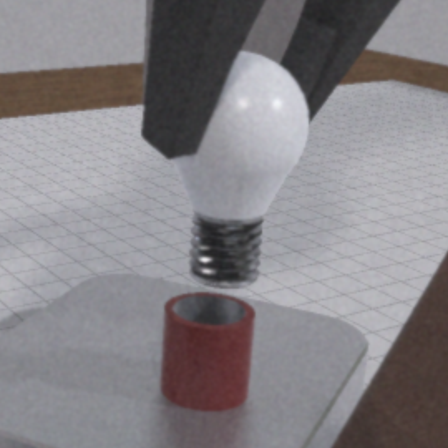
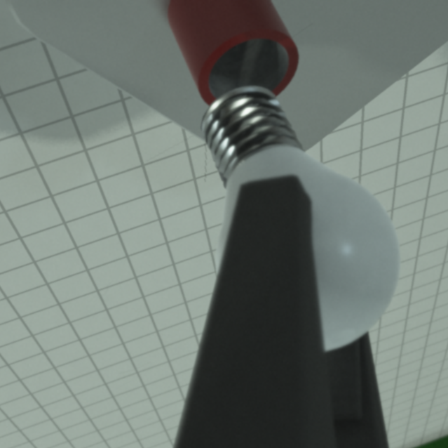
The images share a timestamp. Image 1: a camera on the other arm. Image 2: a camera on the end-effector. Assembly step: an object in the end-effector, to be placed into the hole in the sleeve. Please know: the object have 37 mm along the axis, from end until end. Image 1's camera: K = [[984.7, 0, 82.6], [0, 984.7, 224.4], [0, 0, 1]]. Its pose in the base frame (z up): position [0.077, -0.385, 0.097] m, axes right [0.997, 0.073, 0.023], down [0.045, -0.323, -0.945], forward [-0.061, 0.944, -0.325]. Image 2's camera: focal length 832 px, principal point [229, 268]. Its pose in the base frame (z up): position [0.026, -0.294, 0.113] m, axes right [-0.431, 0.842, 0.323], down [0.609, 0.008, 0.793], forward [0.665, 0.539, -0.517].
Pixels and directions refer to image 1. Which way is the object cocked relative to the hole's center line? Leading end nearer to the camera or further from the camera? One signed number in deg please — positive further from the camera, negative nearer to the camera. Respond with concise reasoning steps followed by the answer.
Leading end at [223, 276]
30 mm back along its center line: [236, 100]
If it were straight, that would be at [236, 100]
The difference has a component of 0.0 px further from the camera
At about 1.27 px/mm, that's 0.0 / 1.27 = 0.0 mm
Its tail end leans asin(0.0 / 30) = 0° that way
Answer: 0

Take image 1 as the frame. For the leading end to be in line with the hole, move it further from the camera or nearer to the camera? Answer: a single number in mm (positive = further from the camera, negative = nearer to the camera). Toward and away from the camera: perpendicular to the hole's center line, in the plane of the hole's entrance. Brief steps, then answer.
Image 1: leading end at [223, 276], hole at [209, 309]
Image 2: leading end at [239, 115], hole at [248, 72]
Let g be the gap along the axis, d the offset away from image 1's camera, and s the offset to the right in image 1
s ≈ 1.9 mm
In image 1 it looks 5.8 mm out along the axis: 0.92 g + 0.4 d = 5.8
In image 2 it looks -3.9 mm across the axis (right is positive): 0.61 d - 0.79 s = -3.9
Solving: g = 8.0 mm, d = -3.9 mm
Answer: +3.9

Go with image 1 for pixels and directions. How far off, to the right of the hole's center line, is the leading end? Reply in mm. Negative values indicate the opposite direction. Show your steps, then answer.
Leading end at [223, 276], hole at [209, 309]
Gap along the axis ≈ 8.0 mm
Pushed straight in, it lands at [219, 320]
Its miss has a component of 11.1 px to the right
Scale that way ≈ 5.85 px/mm
Offset = 11.1 / 5.85 = 1.9 mm
Answer: +1.9

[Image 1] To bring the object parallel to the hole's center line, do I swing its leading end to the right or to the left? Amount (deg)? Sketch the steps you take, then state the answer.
Leading end at [223, 276]
30 mm back along its center line: [236, 100]
If it were straight, that would be at [236, 100]
The difference has a component of 0.0 px to the left
At about 6.39 px/mm, that's 0.0 / 6.39 = 0.0 mm
Its tail end leans asin(0.0 / 30) = 0° that way
Answer: 0 degrees
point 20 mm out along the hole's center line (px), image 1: [217, 200]
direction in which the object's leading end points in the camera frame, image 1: [-0.02, 0.95, 0.33]
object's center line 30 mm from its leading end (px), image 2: [319, 285]
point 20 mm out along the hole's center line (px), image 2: [298, 171]
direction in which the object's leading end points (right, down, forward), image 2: [-0.32, -0.79, 0.52]
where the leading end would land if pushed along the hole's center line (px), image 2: [221, 77]
